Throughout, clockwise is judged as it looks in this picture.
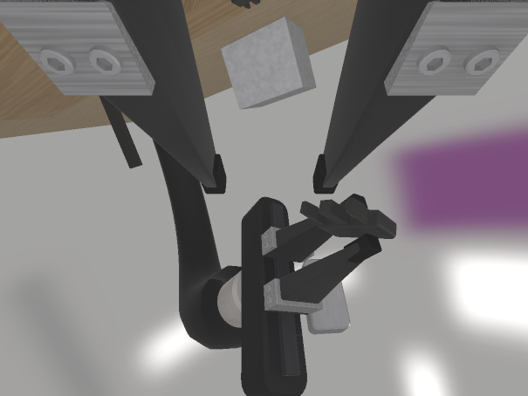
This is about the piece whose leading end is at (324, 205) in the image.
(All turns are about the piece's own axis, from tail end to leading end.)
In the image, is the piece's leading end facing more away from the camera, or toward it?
toward

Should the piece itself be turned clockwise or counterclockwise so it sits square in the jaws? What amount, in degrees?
counterclockwise, 24°
